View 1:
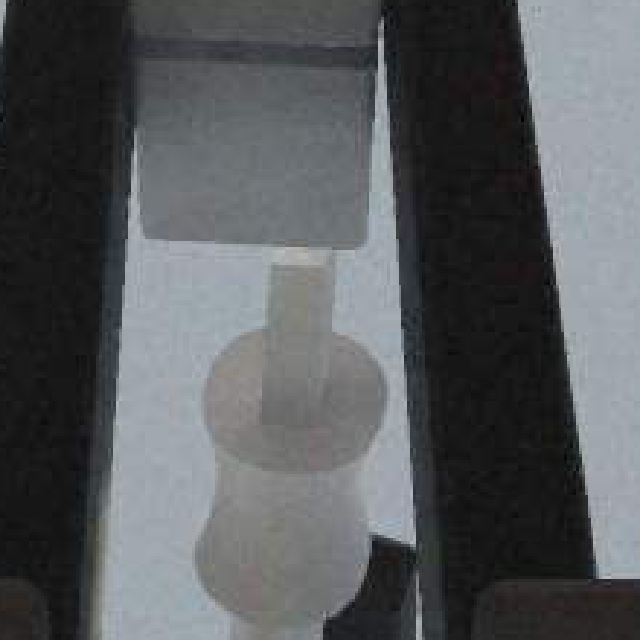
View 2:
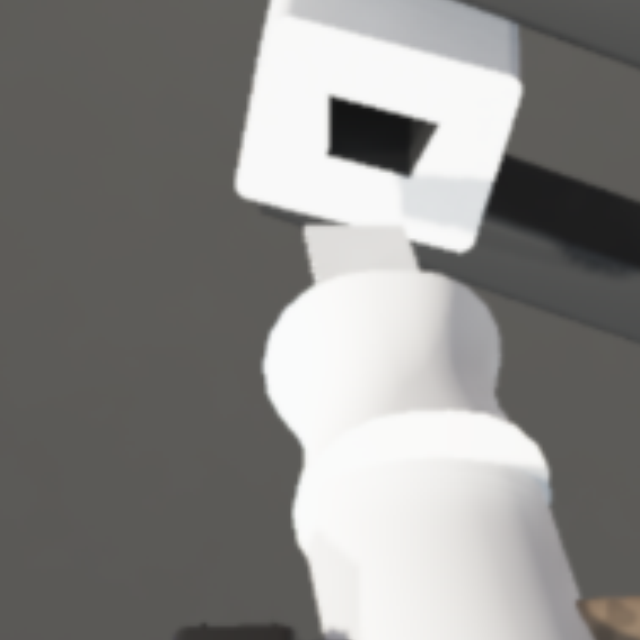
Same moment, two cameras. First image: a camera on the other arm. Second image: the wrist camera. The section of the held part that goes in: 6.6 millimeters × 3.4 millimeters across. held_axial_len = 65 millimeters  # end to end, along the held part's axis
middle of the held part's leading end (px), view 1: (307, 238)
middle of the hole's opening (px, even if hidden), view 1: (261, 138)
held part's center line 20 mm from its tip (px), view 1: (290, 456)
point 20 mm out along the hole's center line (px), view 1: (260, 335)
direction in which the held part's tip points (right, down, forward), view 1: [0.05, -0.88, -0.47]
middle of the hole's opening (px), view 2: (376, 138)
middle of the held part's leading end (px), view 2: (352, 246)
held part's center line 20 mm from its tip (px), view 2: (398, 416)
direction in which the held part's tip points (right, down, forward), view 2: [-0.18, -0.66, 0.73]
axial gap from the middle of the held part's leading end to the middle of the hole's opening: 9.9 mm
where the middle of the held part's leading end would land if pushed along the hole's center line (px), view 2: (359, 175)
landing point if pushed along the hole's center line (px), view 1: (310, 135)
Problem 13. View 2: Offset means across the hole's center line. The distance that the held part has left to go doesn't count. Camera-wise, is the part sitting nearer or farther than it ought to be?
farther
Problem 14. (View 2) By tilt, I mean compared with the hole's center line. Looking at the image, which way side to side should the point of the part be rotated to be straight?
Right
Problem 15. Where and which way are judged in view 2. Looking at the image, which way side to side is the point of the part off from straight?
Left
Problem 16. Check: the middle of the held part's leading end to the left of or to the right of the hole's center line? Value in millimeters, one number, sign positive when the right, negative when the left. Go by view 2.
-1.0
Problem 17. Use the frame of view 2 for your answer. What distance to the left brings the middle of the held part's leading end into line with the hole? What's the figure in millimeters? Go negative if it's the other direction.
-1.0
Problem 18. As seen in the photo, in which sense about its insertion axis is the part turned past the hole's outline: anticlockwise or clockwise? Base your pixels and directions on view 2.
anticlockwise
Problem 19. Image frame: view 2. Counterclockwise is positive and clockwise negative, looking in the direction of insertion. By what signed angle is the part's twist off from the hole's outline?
+11.4°
